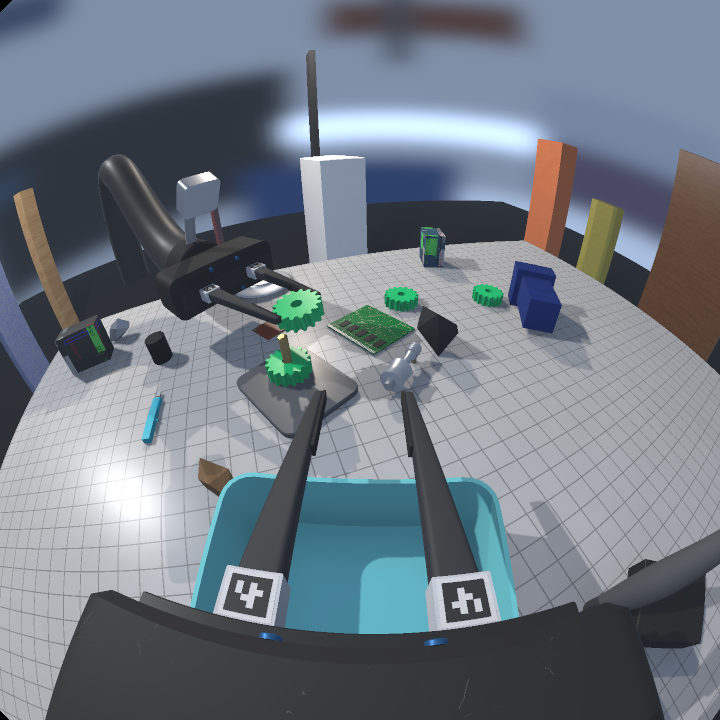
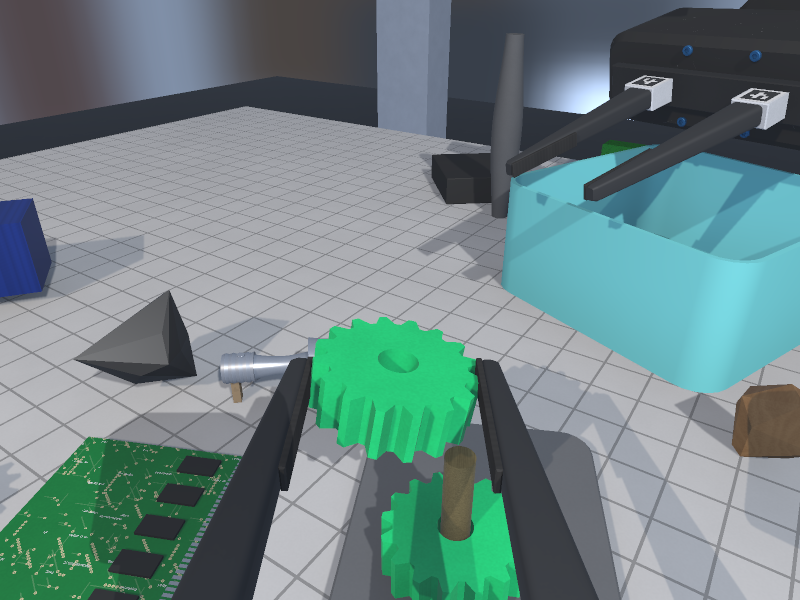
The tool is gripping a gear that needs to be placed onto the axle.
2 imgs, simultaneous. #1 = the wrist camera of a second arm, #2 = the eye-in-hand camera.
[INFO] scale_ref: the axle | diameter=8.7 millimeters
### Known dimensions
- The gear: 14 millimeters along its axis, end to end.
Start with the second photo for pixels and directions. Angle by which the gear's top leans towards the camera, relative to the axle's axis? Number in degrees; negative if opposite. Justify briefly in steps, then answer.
Leading end at (390, 404)
10 mm back along its center line: (395, 373)
If it were straight, that would be at (390, 373)
The difference has a component of 0.3 px farther from the camera
At about 2.26 px/mm, that's 0.3 / 2.26 = 0.1 mm
Its top leans asin(0.1 / 10) = 1° that way, so its leading end points closer to the camera
=> -1
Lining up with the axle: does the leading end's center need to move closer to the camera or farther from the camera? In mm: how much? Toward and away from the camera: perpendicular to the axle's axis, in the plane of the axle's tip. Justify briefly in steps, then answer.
The second photo: leading end at (390, 404), axle at (460, 457)
The first photo: leading end at (300, 316), axle at (282, 336)
Let g be the gap along the axis, d the offset away from the second photo's camera, and s the offset to the right in the second photo
s ≈ -19.2 mm
In the second photo it looks 11.9 mm out along the axis: 0.74 g + 0.68 d + 0.05 s = 11.9
In the first photo it looks 14.1 mm out along the axis: 0.84 g - 0.47 d - 0.28 s = 14.1
Solving: g = 13.0 mm, d = 4.7 mm
=> Closer, 4.7 mm
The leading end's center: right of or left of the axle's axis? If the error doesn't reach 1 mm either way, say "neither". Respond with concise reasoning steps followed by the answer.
Leading end at (390, 404), axle at (460, 457)
Gap along the axis ≈ 13.0 mm
Pushed straight on, it lands at (390, 441)
Its miss has a component of 70.5 px left
Scale that way ≈ 3.66 px/mm
Offset = 70.5 / 3.66 = 19.3 mm
=> Left
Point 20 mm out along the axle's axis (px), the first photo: (278, 317)
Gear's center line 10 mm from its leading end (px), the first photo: (297, 307)
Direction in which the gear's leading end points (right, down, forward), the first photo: [0.10, 0.68, 0.73]
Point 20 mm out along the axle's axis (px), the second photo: (464, 397)
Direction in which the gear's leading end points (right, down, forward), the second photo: [-0.16, 0.87, 0.47]
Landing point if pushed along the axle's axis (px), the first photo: (302, 328)
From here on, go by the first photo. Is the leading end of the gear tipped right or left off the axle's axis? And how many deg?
Right, 7 degrees
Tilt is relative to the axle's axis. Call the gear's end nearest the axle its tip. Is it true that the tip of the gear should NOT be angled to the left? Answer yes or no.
no
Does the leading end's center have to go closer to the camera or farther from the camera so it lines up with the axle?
Closer
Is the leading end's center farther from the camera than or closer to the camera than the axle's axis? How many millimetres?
Farther, 6.6 mm
